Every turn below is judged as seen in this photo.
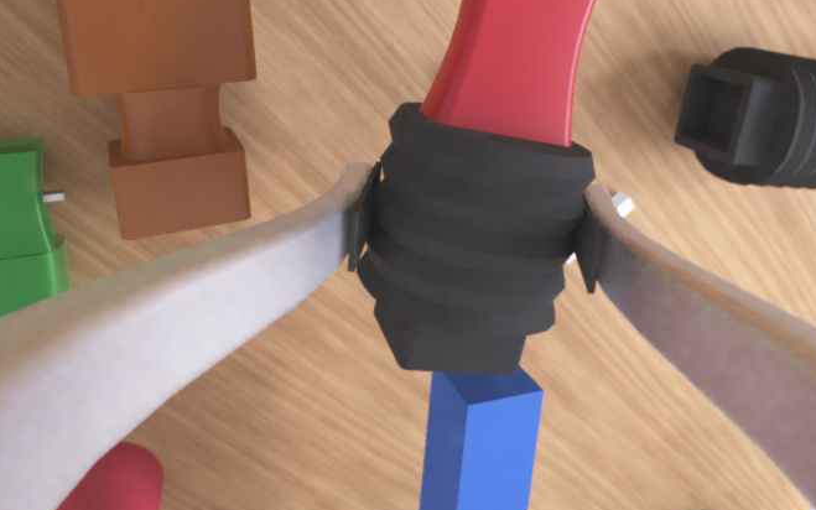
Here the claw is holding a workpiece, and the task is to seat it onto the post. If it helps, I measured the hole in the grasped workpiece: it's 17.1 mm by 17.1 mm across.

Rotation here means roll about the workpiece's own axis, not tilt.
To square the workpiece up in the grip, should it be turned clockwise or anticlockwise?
clockwise
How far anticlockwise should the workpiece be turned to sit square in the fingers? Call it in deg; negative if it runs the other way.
-20
